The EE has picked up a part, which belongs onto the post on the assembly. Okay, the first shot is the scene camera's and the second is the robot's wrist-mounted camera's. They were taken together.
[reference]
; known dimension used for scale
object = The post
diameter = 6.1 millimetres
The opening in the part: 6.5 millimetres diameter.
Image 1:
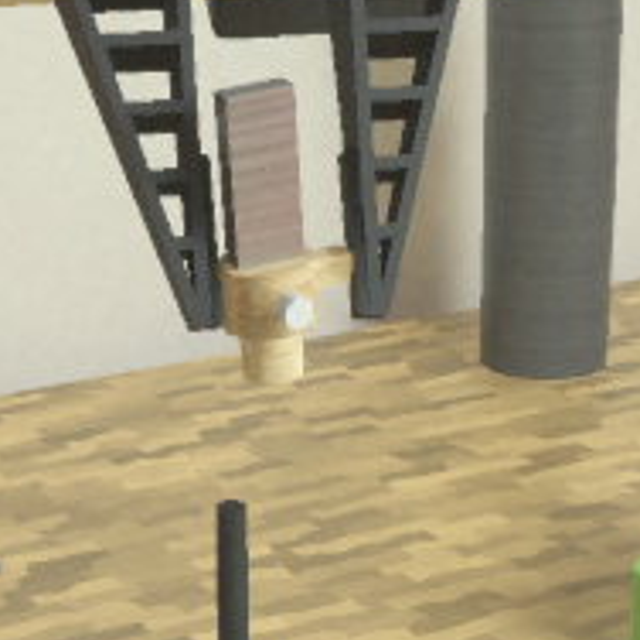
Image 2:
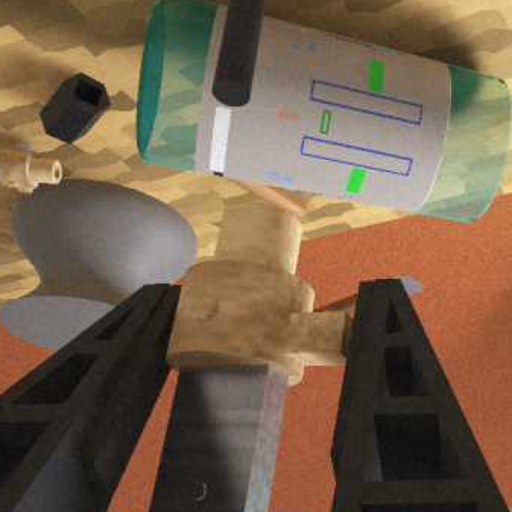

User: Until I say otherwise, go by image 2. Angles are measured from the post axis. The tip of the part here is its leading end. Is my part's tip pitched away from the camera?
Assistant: No.

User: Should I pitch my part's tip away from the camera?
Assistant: Yes.

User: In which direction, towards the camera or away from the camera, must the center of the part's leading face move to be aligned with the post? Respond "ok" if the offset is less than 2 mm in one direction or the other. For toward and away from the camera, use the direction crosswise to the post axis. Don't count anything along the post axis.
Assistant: away

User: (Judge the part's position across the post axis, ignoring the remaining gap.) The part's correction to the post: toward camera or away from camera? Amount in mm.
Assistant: Away from camera, 3.6 mm.

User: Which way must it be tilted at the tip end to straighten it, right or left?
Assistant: left

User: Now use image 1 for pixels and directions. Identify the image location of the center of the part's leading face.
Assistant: (273, 374)

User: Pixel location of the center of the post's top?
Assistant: (231, 505)

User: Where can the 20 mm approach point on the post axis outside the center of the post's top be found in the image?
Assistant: (230, 406)

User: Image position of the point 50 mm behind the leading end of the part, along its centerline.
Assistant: (255, 114)

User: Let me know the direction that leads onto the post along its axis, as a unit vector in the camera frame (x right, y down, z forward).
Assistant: [0.04, 0.93, 0.36]

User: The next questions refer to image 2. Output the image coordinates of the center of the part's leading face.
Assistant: (263, 220)

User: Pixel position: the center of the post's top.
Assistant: (231, 94)

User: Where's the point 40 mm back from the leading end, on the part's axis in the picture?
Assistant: (210, 503)

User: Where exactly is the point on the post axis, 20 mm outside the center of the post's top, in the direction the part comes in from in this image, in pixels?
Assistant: (213, 193)

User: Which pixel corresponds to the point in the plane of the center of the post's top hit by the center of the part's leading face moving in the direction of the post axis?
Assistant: (280, 90)

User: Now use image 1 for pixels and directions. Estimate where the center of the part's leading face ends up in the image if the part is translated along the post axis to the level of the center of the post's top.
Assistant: (273, 501)

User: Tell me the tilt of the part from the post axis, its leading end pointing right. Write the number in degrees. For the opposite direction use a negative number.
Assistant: 3

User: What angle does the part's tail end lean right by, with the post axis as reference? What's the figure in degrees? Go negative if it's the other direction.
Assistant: -3
